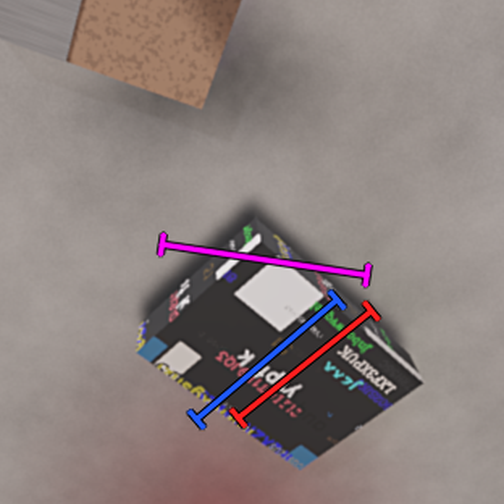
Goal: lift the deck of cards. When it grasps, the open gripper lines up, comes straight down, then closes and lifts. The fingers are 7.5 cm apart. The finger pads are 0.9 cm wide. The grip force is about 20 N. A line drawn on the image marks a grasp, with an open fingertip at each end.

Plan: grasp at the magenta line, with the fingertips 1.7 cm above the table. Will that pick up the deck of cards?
No.
